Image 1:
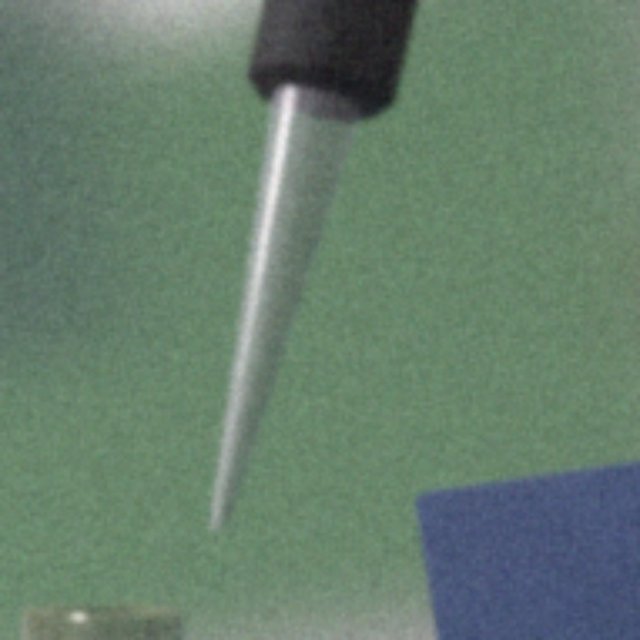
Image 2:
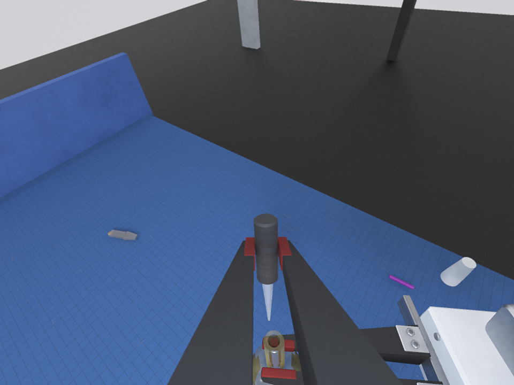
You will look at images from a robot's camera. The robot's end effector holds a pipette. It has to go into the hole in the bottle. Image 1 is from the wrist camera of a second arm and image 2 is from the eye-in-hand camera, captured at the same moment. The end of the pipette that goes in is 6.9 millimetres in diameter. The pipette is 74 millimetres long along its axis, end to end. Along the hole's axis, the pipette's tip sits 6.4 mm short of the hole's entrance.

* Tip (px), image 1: (218, 529)
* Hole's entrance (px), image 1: (103, 609)
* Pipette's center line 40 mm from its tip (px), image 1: (332, 37)
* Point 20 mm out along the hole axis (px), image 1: (104, 358)
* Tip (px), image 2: (269, 319)
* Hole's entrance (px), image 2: (273, 340)
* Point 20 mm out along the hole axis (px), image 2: (272, 325)
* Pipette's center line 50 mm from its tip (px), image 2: (266, 256)
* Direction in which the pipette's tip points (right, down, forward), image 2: [0.04, 0.90, 0.43]
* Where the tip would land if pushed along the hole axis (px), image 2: (269, 324)
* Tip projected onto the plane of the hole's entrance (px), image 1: (217, 606)
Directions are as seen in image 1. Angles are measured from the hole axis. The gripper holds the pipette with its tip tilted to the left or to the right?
The tip is tilted to the left.
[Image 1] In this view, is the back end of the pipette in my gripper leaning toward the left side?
No
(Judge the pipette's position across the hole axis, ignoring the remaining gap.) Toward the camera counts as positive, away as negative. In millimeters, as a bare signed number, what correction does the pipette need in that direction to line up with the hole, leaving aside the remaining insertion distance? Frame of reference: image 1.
3.7
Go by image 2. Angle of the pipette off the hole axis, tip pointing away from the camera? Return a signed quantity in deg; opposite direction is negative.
-12.3
